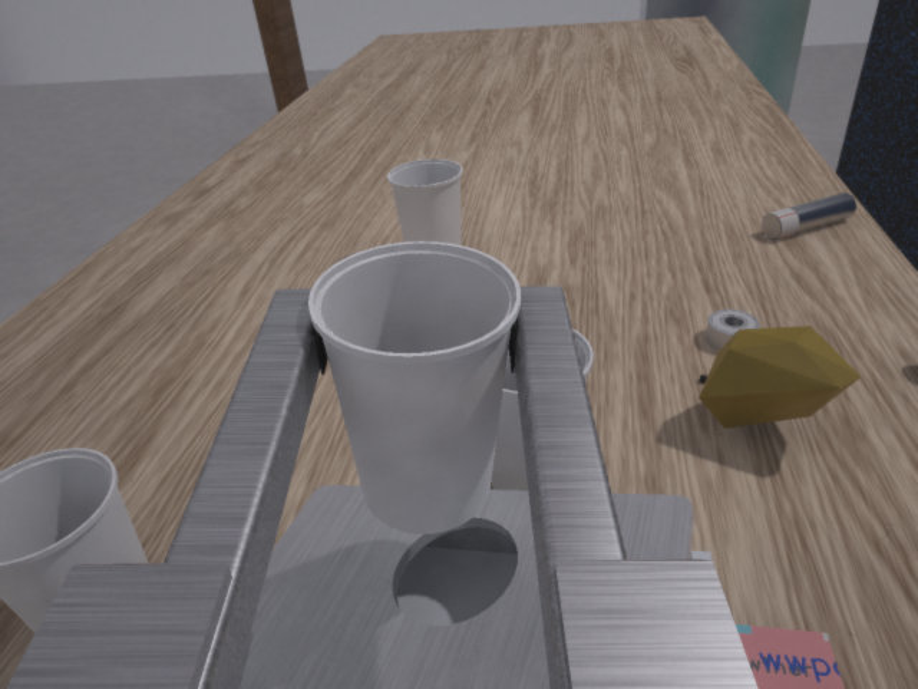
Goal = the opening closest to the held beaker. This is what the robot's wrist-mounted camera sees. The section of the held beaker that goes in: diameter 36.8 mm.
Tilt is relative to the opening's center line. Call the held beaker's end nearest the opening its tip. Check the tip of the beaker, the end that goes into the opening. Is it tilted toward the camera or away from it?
Away from it

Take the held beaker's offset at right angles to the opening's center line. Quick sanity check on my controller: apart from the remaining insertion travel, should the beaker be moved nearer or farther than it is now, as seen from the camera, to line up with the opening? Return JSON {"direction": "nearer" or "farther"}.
{"direction": "nearer"}

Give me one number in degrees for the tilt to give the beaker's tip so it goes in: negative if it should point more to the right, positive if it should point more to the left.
-14°

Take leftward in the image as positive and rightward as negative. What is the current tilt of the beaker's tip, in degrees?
14°

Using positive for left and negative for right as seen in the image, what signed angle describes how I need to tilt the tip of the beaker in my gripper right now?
-14°

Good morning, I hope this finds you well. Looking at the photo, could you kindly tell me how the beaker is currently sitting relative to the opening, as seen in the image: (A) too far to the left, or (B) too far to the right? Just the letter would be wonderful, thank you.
B
